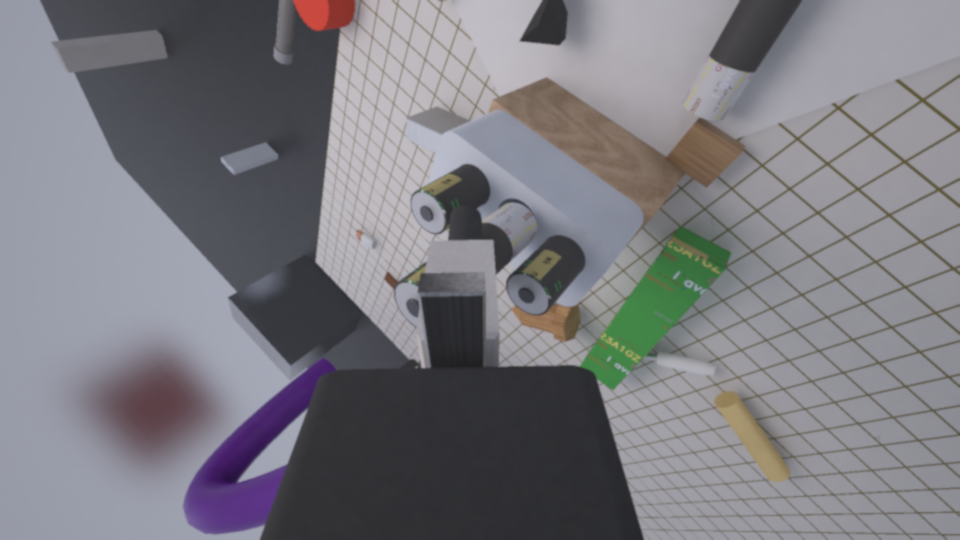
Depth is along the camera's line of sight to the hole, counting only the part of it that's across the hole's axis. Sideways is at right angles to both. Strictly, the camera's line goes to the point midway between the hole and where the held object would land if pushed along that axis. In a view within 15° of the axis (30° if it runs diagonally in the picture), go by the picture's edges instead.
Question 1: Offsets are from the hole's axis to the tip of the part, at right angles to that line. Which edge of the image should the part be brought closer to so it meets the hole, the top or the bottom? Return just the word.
top
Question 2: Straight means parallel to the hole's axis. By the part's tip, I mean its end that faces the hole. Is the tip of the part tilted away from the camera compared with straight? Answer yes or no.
yes
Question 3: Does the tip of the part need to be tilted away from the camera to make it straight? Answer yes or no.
no
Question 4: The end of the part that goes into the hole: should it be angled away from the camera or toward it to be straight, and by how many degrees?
Toward the camera, 5°
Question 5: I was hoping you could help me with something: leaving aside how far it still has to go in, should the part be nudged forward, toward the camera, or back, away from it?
back
